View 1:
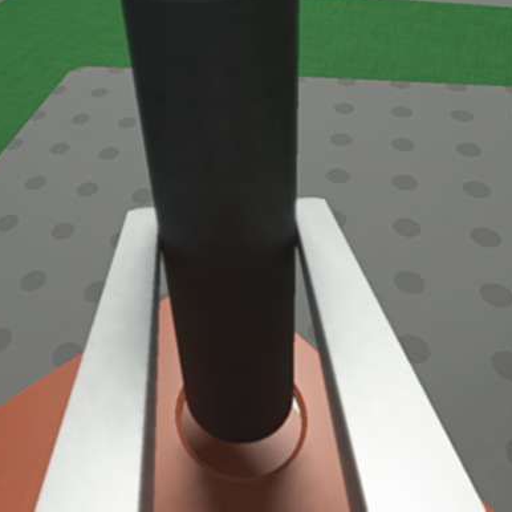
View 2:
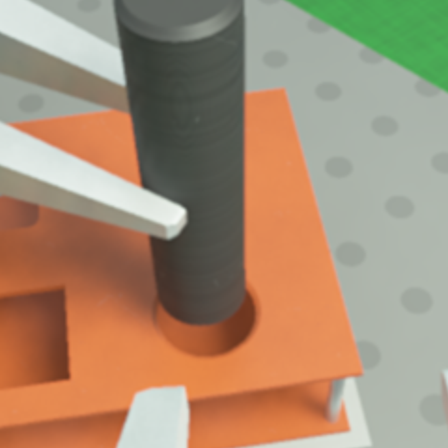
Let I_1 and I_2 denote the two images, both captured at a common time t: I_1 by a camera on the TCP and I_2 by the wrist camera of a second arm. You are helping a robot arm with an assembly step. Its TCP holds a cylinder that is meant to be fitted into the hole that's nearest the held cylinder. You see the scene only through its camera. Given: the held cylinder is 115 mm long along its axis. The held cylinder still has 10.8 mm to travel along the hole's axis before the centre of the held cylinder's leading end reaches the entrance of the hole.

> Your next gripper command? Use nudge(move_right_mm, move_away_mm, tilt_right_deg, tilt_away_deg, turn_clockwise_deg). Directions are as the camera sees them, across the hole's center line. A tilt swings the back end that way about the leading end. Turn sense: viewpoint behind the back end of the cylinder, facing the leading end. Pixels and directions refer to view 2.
nudge(1.0, -0.6, 0, 0, 0)
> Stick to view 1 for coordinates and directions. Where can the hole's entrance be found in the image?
(240, 412)
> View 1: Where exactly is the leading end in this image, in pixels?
(238, 393)
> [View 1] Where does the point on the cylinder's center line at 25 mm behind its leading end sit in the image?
(234, 331)
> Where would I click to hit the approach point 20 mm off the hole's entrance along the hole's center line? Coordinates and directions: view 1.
(236, 367)
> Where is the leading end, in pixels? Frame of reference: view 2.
(201, 291)
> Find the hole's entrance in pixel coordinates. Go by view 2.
(206, 310)
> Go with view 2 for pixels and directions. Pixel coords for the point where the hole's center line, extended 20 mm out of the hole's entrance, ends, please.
(203, 275)
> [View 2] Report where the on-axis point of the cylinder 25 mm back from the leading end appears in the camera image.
(197, 243)
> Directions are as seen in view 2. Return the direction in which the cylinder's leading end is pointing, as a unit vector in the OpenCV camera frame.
[0.04, 0.58, 0.81]
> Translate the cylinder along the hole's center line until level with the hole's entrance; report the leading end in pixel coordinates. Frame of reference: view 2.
(203, 309)
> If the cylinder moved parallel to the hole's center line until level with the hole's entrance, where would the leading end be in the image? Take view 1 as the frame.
(240, 416)
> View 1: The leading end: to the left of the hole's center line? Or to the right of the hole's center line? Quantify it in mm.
0 mm
